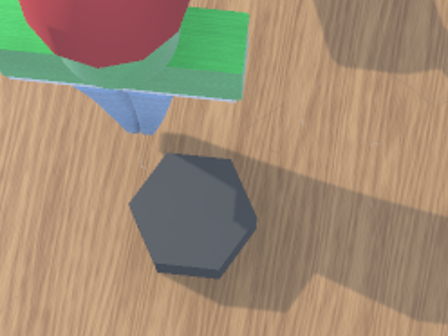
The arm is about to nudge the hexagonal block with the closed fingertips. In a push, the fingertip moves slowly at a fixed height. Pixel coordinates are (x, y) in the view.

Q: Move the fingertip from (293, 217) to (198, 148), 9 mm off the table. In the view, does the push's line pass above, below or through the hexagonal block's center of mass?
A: Above it

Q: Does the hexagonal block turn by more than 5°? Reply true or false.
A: true
